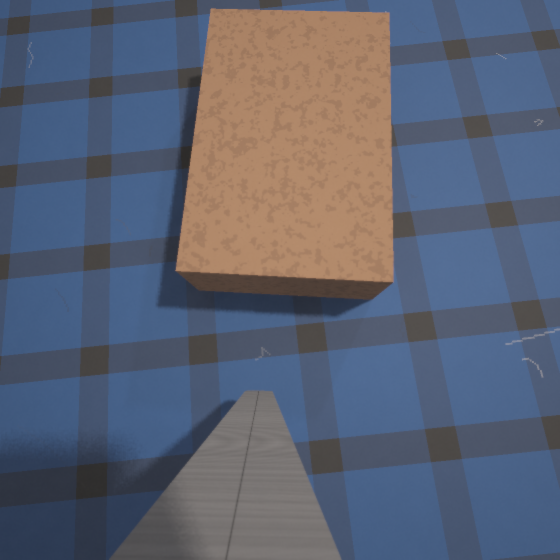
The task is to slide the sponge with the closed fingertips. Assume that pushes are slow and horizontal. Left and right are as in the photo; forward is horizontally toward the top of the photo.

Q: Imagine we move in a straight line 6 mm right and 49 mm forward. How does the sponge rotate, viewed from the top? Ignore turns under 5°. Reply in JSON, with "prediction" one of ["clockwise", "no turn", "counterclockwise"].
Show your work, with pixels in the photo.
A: The push goes from (259, 397) to (278, 257).
In the photo, it goes mostly up.
The center of mass is at (291, 154).
The push's line passes through the center of mass.
Pushing up, through the center of mass, slides it with almost no turn.
Answer: {"prediction": "no turn"}

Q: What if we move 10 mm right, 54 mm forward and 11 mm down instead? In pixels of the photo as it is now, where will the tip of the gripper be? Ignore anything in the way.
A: (287, 252)

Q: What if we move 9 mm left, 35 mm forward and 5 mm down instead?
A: (238, 297)

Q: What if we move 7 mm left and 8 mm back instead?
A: (237, 424)

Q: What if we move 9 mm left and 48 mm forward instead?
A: (236, 260)
